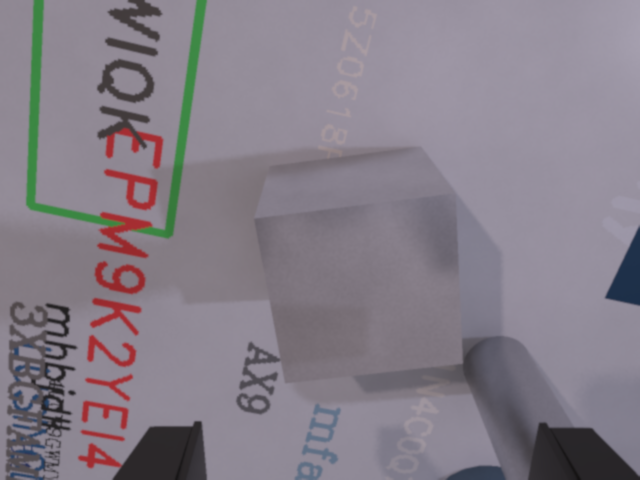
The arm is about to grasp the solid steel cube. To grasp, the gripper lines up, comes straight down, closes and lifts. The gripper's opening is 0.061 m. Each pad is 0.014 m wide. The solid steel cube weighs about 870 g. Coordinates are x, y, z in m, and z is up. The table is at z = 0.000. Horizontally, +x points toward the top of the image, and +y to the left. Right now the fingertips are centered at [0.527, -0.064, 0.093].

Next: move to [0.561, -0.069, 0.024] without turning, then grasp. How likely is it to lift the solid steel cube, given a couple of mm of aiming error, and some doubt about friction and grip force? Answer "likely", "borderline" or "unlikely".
borderline
